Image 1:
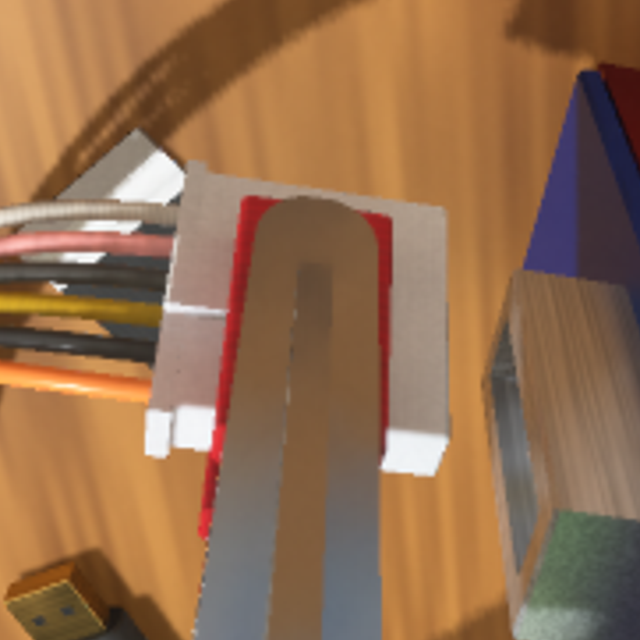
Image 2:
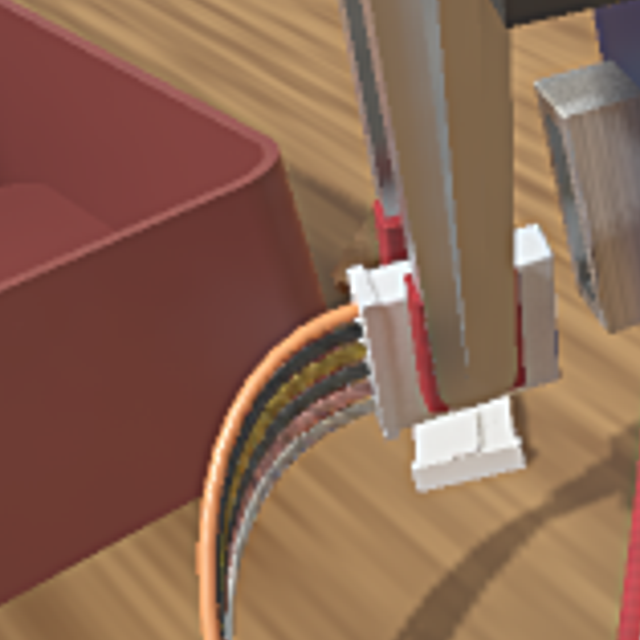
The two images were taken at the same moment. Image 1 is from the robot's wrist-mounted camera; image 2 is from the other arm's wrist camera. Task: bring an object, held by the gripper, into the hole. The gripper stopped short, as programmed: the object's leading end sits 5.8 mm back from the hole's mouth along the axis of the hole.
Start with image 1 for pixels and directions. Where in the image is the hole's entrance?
[511, 435]
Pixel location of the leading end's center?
[441, 335]
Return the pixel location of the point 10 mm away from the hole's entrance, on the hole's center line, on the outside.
[400, 419]
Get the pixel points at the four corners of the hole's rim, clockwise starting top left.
[506, 314], [539, 512], [517, 580], [489, 375]
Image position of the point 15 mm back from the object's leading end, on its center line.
[287, 315]
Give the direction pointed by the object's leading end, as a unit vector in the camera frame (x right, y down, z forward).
[0.98, 0.13, 0.16]
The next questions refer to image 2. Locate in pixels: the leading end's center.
[549, 304]
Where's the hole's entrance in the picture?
[571, 210]
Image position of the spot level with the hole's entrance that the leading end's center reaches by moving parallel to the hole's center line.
[587, 291]
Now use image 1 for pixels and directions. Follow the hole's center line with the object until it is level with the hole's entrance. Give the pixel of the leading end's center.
[499, 344]
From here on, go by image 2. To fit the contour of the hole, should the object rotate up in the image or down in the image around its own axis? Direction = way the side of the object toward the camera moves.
Up
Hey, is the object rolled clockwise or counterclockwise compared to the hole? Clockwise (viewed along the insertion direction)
Clockwise
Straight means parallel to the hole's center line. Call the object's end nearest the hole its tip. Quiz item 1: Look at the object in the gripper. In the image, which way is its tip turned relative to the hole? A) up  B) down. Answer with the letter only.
B
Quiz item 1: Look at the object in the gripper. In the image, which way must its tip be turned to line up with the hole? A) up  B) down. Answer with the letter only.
A
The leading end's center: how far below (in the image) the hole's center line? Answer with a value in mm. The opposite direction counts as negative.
11.9
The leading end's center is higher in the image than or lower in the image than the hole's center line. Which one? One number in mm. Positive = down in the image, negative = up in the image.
11.9
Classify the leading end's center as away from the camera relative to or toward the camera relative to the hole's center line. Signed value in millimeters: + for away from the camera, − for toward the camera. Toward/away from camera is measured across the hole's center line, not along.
7.3
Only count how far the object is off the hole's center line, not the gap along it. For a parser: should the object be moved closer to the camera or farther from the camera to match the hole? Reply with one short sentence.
It should be moved closer to the camera.
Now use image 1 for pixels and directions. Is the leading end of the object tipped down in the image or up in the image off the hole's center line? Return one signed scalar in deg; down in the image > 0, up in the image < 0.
-1
